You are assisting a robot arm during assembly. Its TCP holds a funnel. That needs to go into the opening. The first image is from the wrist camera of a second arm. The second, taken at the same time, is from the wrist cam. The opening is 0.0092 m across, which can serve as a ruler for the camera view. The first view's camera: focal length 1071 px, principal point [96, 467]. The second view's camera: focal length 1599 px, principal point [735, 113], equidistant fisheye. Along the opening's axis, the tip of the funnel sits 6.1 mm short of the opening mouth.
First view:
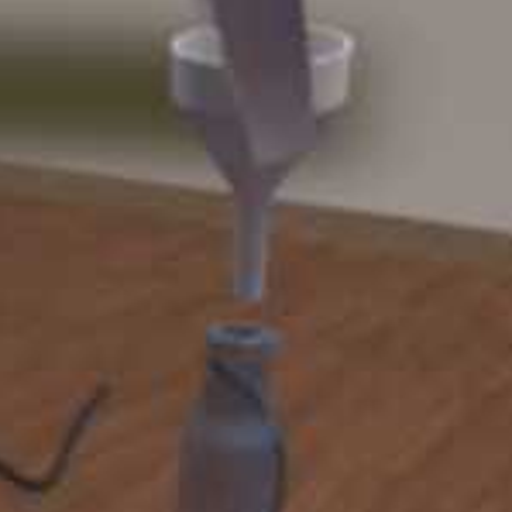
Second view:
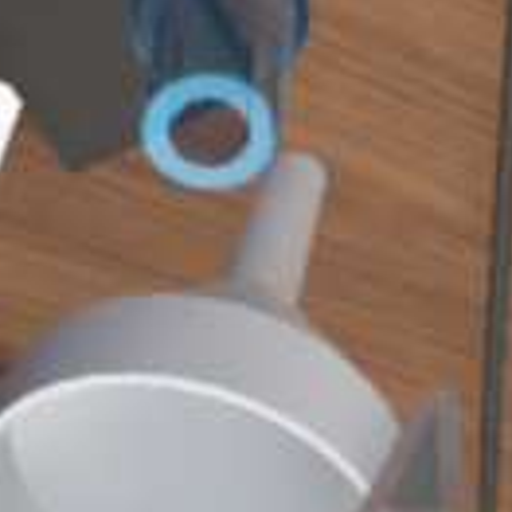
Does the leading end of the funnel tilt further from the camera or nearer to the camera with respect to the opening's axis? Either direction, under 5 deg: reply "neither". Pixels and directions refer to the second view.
neither
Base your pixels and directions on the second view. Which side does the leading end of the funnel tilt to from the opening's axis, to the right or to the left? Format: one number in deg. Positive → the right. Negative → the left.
10.6
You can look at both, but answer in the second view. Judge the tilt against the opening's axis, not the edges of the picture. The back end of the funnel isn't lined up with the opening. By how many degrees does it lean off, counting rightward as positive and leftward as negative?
-10.6°
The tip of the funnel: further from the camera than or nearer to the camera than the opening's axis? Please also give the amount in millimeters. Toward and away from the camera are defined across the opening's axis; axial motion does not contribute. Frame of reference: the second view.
Further, 1.1 mm
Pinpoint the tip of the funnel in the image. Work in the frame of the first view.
[247, 295]
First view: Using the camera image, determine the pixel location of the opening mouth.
[240, 331]
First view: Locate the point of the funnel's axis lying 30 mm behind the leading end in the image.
[254, 168]
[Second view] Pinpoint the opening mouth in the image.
[209, 133]
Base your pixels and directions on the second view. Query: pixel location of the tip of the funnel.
[295, 177]
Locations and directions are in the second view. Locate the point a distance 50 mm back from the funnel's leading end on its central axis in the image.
[194, 500]
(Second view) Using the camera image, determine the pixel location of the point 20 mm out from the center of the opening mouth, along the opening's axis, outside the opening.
[201, 247]
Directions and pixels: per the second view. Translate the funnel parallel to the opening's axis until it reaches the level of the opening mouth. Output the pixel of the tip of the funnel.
[295, 145]
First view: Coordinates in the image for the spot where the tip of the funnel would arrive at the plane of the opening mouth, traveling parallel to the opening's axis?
[245, 320]
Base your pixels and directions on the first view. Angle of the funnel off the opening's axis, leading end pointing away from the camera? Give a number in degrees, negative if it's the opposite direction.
10.7
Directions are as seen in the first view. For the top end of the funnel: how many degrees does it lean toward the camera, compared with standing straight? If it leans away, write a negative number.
+10.7°
